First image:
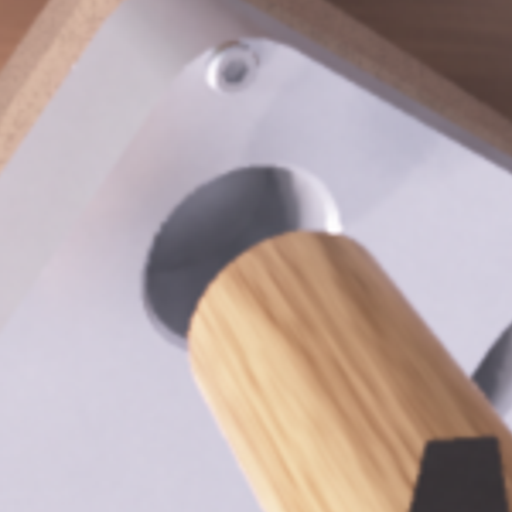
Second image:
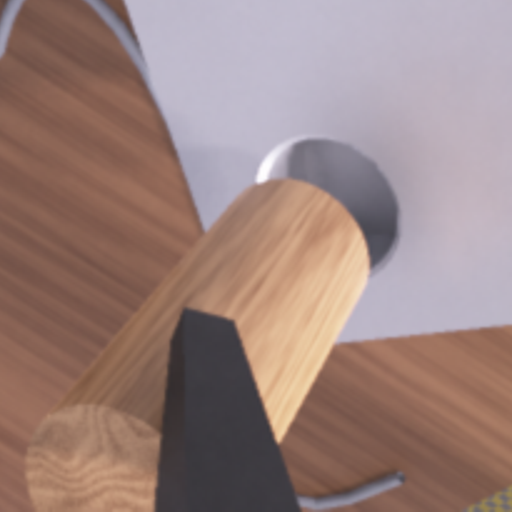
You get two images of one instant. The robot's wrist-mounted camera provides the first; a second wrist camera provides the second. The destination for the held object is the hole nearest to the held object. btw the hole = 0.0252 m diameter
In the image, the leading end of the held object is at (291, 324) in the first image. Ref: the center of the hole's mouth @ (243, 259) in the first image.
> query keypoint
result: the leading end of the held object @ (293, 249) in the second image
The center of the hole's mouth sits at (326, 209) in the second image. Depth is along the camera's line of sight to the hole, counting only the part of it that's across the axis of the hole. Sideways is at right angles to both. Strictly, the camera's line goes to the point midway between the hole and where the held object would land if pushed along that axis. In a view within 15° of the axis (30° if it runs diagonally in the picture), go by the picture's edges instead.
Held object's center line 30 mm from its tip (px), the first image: (394, 483)
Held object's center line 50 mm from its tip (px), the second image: (160, 441)
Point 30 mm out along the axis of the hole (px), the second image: (251, 283)
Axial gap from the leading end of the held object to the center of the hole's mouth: 15.5 mm
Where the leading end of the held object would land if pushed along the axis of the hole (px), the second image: (329, 213)
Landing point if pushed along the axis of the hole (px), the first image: (236, 259)

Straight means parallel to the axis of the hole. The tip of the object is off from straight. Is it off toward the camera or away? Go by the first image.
away

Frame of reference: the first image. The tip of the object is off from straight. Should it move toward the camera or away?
toward

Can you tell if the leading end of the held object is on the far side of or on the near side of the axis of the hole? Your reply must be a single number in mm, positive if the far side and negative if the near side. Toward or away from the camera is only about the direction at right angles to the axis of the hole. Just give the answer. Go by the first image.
-0.7
